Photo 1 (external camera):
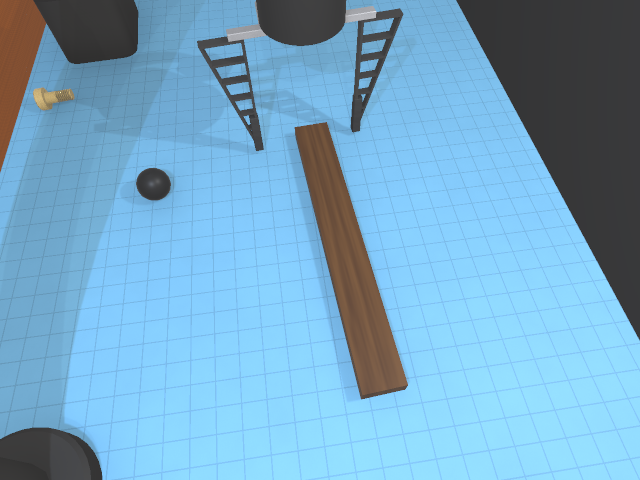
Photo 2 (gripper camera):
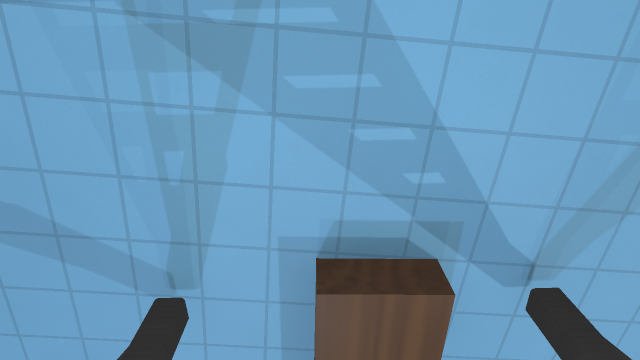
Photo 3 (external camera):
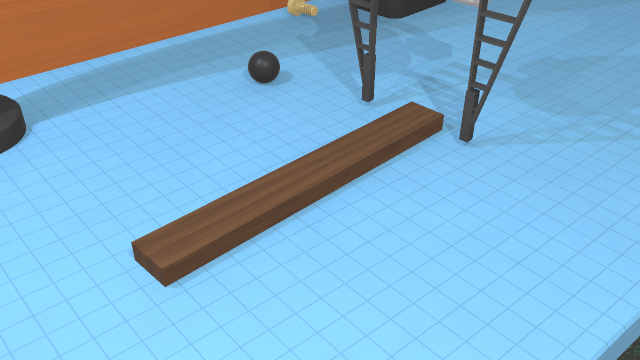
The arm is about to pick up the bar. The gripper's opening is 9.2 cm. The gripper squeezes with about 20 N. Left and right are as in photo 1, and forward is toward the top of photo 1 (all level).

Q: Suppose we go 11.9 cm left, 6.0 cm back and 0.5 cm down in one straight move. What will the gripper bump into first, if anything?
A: The bar
